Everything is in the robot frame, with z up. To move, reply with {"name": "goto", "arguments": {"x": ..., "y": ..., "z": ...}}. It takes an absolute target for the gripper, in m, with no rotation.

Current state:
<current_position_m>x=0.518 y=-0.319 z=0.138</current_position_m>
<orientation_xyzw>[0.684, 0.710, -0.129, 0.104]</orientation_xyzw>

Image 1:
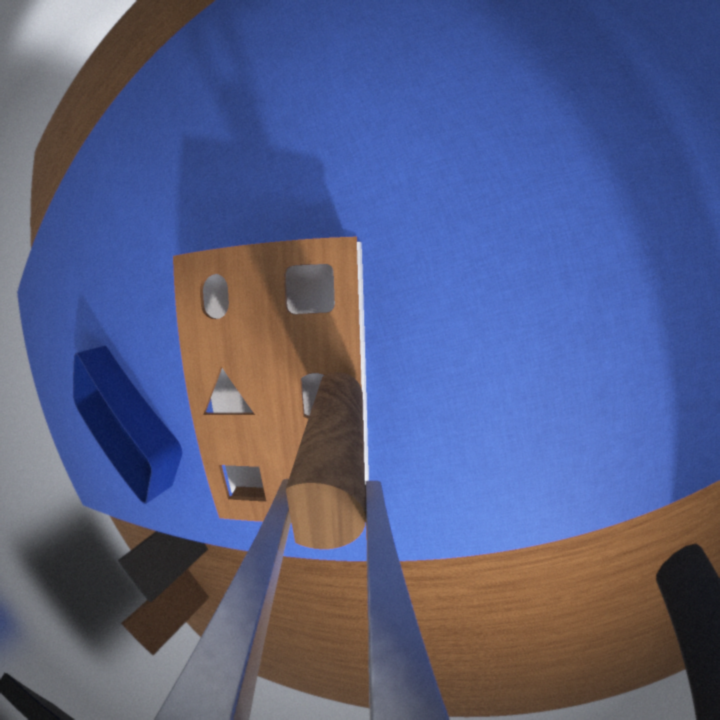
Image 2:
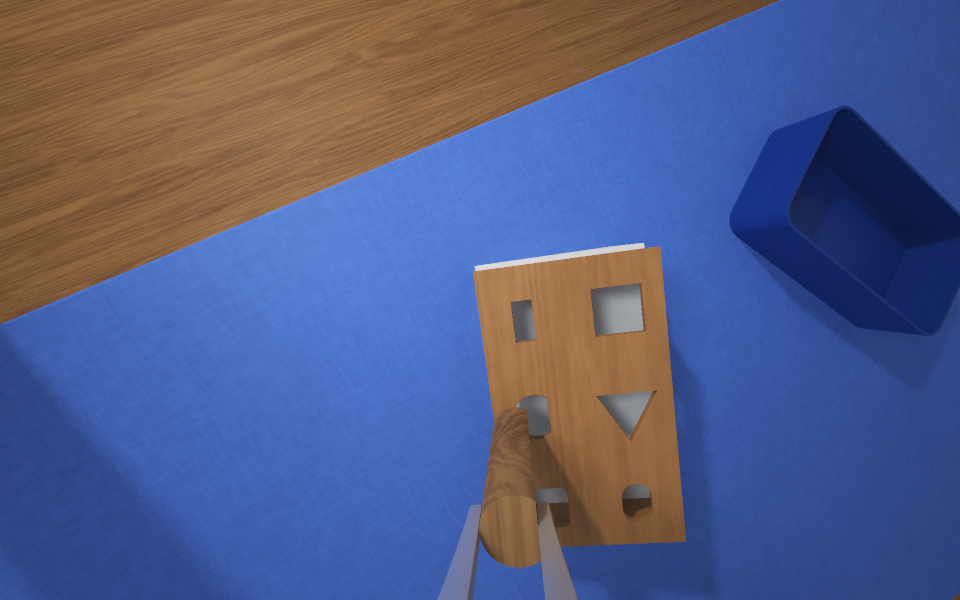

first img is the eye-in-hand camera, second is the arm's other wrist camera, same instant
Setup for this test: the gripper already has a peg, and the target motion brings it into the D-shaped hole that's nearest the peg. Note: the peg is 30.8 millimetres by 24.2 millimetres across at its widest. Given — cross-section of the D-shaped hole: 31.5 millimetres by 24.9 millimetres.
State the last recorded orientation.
[0.684, 0.710, -0.129, 0.104]

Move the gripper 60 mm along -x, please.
{"name": "goto", "arguments": {"x": 0.458, "y": -0.319, "z": 0.138}}
